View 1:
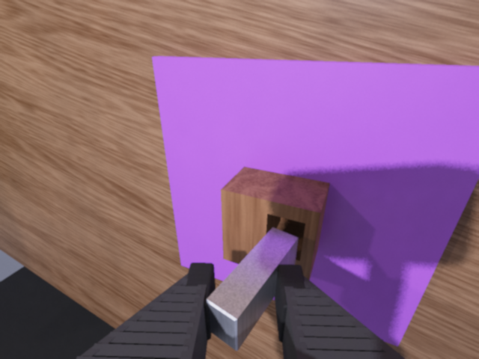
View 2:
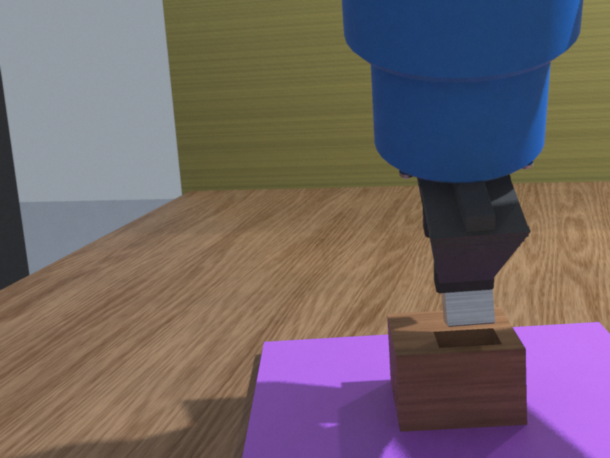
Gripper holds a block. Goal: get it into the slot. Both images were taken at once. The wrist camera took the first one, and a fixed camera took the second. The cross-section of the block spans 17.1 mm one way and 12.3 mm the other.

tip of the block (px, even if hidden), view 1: (284, 246)
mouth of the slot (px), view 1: (283, 237)
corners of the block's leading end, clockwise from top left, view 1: (274, 228), (297, 237), (294, 264), (272, 254)
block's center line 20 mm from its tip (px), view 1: (261, 275)
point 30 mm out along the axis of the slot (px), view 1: (262, 284)
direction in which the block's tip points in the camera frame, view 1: [0.58, -0.40, 0.71]
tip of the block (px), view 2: (469, 323)
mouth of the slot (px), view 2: (466, 337)
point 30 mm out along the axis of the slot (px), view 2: (464, 259)
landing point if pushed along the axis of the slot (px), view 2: (469, 339)
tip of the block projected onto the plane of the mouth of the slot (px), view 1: (288, 237)
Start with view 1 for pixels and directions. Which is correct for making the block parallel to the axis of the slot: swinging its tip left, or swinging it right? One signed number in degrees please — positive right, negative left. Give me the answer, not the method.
-10
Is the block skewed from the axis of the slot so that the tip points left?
no
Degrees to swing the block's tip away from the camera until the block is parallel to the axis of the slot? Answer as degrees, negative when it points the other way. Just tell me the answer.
4
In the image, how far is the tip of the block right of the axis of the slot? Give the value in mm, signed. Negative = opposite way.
1.8
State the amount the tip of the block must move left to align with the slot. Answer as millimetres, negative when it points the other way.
1.8
